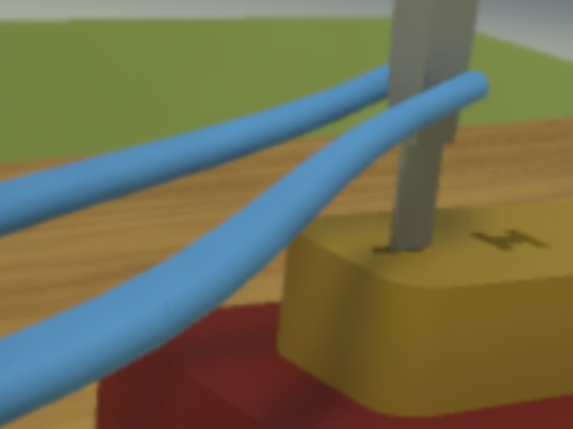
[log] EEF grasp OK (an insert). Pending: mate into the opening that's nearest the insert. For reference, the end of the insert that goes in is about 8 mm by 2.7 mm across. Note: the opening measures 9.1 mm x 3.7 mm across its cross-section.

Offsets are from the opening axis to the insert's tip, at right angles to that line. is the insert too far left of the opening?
no
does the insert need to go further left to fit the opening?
yes
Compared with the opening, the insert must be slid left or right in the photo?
Left
